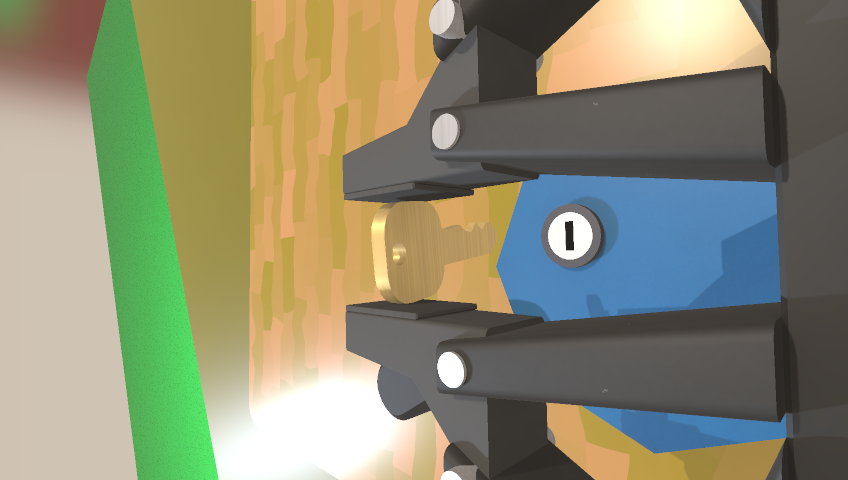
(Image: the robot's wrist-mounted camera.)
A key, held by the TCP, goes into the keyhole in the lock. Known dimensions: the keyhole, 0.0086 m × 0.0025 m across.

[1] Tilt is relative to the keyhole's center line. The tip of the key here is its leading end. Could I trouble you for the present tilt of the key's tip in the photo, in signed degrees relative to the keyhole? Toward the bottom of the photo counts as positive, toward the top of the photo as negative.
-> -5°

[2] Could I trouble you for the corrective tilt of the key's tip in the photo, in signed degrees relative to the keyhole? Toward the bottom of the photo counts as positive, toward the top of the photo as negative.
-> +5°

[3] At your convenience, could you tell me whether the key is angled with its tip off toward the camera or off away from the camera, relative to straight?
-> Away

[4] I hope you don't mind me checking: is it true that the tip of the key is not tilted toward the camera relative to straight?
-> Yes

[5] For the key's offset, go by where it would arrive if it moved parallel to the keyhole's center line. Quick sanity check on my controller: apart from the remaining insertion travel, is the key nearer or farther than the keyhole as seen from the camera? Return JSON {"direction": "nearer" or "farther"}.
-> {"direction": "farther"}

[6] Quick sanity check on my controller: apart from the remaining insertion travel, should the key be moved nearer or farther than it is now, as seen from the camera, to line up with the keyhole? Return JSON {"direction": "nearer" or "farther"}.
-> {"direction": "nearer"}

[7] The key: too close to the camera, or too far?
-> Too far
